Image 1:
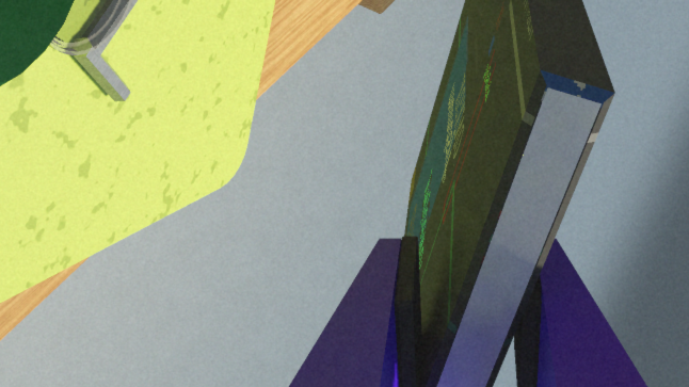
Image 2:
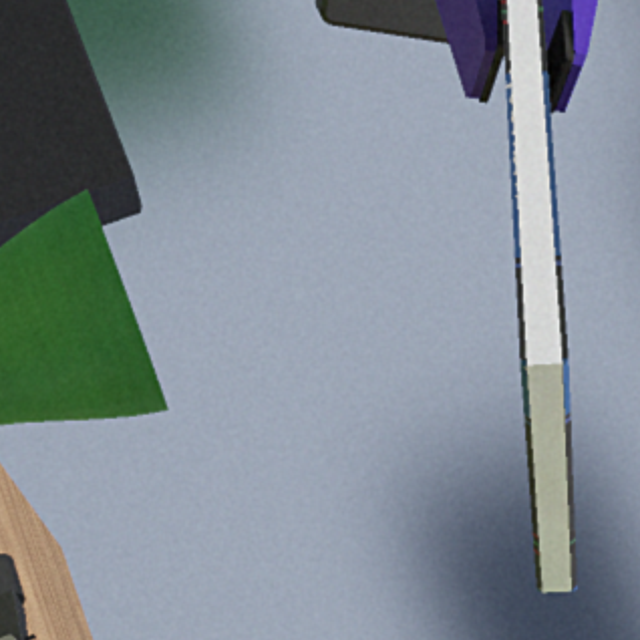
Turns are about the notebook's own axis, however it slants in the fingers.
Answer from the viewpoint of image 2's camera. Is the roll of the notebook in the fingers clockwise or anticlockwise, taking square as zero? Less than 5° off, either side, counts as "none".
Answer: Anticlockwise
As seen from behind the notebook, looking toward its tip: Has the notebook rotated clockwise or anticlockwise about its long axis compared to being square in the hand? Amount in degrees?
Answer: Clockwise, 17°
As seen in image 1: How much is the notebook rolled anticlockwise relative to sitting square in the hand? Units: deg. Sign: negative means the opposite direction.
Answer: -17
